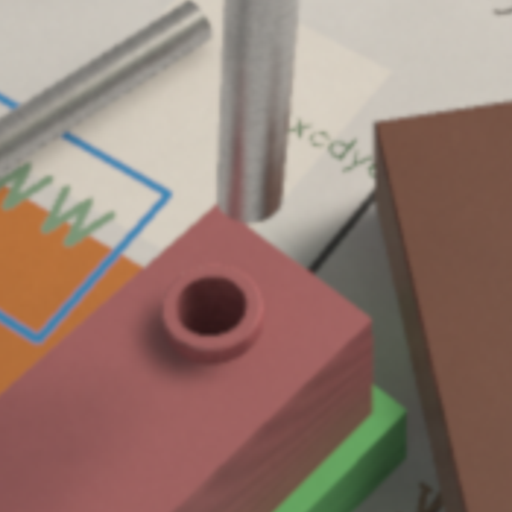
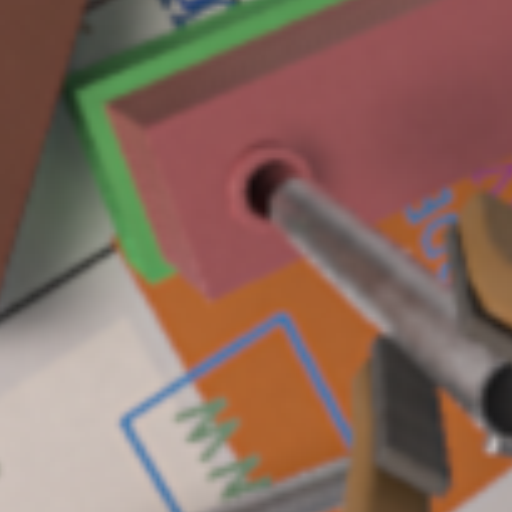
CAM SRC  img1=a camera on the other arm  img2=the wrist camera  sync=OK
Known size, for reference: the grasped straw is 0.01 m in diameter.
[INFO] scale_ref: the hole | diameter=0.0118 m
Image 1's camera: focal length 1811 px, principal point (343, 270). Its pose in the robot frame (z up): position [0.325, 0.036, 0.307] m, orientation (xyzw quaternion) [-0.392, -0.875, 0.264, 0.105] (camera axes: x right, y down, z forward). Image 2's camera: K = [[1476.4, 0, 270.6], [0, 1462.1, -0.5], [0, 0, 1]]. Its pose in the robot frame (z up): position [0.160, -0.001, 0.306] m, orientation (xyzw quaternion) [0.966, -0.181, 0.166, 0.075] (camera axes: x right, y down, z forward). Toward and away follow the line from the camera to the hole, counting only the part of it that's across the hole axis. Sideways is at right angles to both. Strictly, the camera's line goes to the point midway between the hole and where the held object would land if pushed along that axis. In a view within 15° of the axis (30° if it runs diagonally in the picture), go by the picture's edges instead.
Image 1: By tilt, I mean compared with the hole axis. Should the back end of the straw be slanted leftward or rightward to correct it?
It should be slanted leftward.

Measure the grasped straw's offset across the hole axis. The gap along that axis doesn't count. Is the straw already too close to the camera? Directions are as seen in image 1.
Yes

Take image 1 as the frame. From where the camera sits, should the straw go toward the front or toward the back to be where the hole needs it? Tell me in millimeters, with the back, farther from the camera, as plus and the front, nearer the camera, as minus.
+1.6 mm

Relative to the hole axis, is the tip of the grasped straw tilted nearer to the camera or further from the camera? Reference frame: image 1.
nearer

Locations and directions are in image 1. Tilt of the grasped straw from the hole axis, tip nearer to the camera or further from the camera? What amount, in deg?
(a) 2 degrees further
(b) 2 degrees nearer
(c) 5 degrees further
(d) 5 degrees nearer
b

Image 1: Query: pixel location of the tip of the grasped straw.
(249, 196)

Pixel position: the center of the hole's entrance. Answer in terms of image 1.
(211, 306)

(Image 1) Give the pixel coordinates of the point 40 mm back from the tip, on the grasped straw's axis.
(261, 8)

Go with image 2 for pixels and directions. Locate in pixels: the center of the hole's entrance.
(274, 190)

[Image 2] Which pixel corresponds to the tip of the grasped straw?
(300, 208)

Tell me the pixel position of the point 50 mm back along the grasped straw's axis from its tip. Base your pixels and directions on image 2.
(399, 293)

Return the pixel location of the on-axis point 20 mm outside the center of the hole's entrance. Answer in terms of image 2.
(315, 214)

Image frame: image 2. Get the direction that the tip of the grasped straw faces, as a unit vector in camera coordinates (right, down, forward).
[-0.24, -0.09, 0.97]

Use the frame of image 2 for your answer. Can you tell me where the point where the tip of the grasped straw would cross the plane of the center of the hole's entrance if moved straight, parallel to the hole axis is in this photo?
(237, 171)

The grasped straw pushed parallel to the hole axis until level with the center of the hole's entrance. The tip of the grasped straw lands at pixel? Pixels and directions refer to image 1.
(262, 307)
